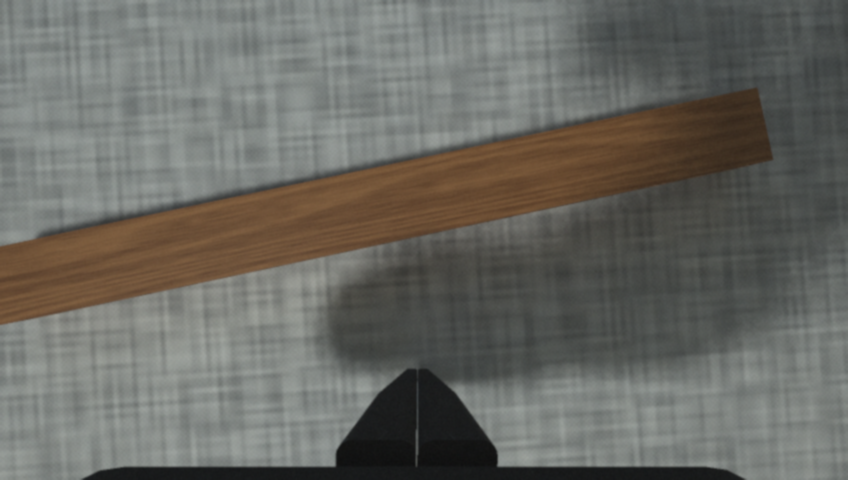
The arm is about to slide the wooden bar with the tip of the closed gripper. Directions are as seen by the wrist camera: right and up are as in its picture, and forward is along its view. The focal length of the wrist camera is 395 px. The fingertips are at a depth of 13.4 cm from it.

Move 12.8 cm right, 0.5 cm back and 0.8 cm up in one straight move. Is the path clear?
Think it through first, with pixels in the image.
Path of the gripper's tip: (417, 382) to (809, 363)
Height above the table: 0.8 cm to 1.4 cm
Nothing is in the way.
Answer: Yes.

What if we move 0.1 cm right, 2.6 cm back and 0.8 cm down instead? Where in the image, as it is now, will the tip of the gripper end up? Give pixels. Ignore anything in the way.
(420, 446)
